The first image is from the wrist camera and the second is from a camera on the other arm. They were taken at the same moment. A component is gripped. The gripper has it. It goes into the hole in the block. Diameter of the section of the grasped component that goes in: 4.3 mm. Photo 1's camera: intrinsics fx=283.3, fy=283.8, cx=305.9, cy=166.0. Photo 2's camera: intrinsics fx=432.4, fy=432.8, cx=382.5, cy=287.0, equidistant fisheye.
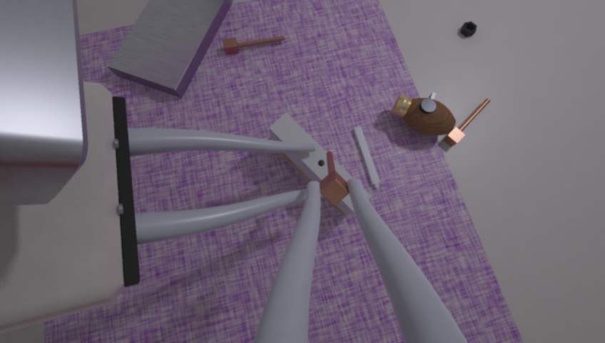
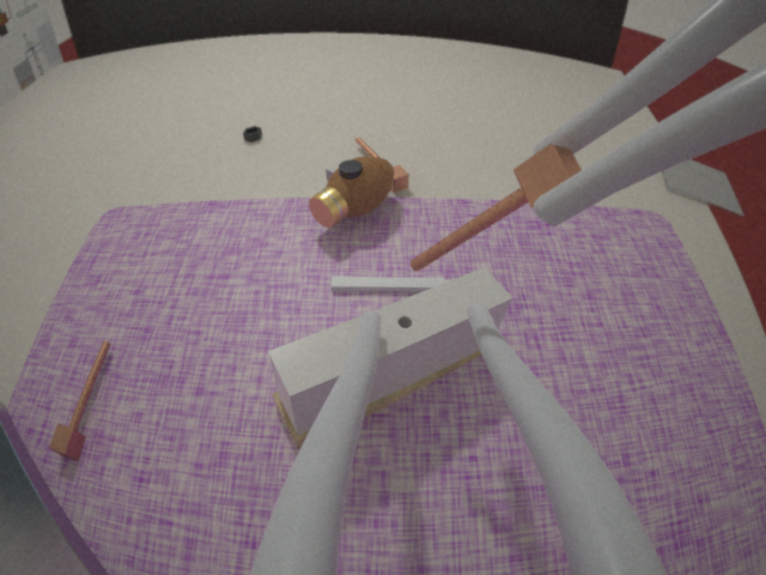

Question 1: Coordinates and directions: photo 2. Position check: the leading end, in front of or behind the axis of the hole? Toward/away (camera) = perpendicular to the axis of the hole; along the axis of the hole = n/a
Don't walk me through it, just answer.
behind
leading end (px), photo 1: (329, 154)
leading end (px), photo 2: (415, 265)
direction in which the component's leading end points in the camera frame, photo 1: [0.03, -0.35, 0.94]
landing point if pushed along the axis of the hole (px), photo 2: (405, 317)
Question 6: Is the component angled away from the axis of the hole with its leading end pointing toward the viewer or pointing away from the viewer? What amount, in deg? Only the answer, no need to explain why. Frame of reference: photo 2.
10° away
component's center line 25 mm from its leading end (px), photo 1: (331, 167)
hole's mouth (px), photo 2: (405, 322)
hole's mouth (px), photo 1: (321, 163)
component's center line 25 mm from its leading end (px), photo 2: (470, 229)
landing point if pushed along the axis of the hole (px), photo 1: (323, 162)
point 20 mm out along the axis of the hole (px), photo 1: (324, 157)
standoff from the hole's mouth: 26.7 mm
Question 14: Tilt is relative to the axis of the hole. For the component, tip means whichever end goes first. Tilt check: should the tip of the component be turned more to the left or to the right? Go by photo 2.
right
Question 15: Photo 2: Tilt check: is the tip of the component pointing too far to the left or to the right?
left
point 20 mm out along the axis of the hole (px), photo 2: (412, 284)
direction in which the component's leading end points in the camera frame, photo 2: [-0.56, 0.36, 0.75]
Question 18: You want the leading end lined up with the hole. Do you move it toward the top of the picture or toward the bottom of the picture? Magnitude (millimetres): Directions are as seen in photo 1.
0.5 mm down
